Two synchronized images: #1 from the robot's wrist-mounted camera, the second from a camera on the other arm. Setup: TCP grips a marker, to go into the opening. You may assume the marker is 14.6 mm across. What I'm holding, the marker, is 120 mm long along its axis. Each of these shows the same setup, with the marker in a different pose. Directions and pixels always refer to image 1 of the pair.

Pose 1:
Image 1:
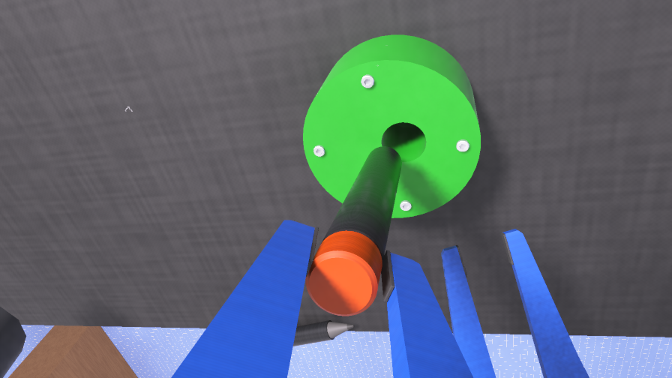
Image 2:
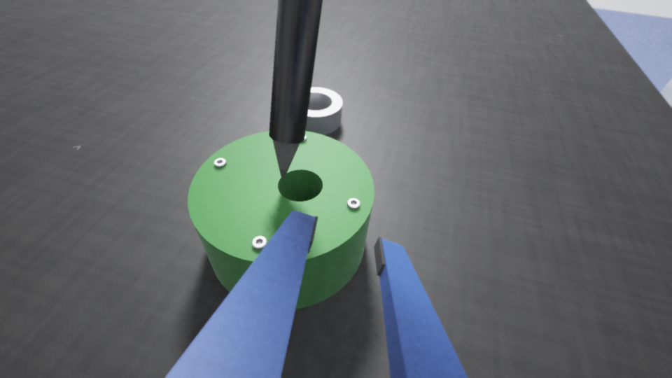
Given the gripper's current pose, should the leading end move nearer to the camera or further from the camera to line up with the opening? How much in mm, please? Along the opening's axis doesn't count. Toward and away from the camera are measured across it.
nearer, 4.2 mm
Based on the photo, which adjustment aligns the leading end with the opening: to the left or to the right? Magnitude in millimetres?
right, 6.3 mm
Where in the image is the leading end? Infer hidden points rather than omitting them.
(387, 153)
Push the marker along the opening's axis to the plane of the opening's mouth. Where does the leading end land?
(388, 148)
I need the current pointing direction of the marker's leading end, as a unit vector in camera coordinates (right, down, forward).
[0.19, -0.30, 0.94]
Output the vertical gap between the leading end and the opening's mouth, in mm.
4.4 mm

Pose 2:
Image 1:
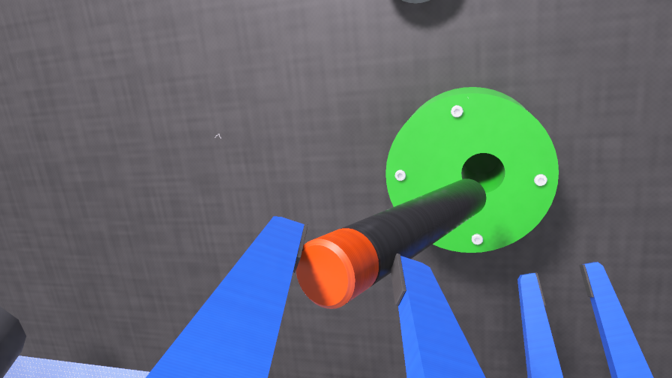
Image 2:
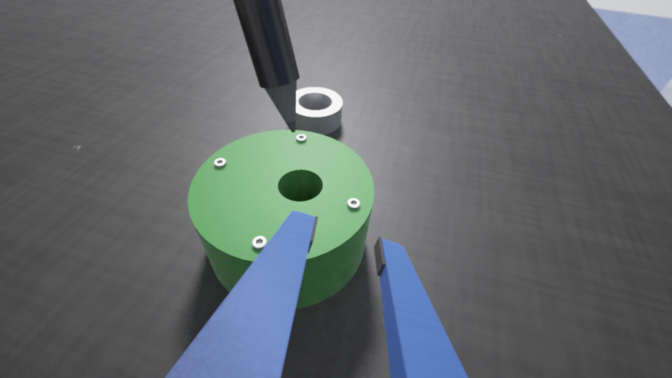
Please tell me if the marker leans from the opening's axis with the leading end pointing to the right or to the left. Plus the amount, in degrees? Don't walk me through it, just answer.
right, 17.0°
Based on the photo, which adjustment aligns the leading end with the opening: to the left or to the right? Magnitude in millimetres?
right, 1.9 mm
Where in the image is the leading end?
(480, 190)
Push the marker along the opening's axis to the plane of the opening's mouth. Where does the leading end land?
(478, 173)
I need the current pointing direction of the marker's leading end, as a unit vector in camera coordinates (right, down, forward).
[0.54, -0.14, 0.83]
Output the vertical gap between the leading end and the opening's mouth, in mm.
28.7 mm

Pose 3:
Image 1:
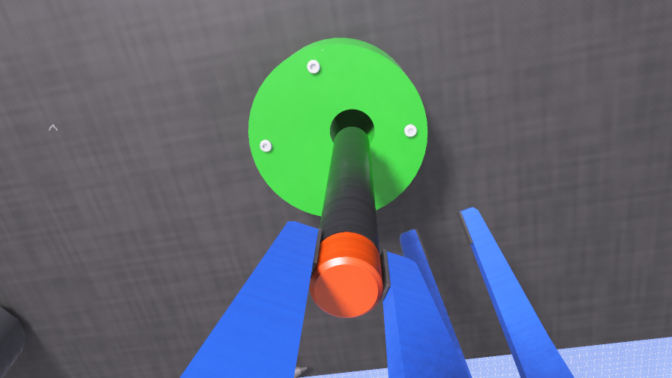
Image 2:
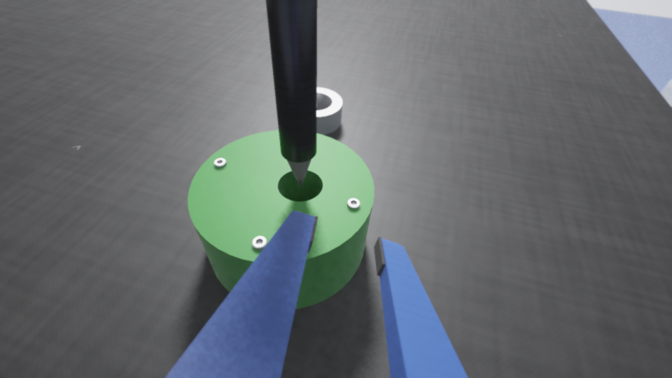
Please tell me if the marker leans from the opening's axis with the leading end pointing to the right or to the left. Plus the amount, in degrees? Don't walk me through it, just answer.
0.0°
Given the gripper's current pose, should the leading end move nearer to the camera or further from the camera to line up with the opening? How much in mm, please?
0.0 mm
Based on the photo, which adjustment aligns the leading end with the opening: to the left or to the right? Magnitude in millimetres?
0.0 mm
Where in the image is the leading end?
(352, 131)
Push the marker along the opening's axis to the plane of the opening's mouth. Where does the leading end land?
(352, 131)
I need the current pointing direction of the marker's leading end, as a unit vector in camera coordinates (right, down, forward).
[0.04, -0.39, 0.92]
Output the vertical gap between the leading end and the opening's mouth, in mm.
0.2 mm
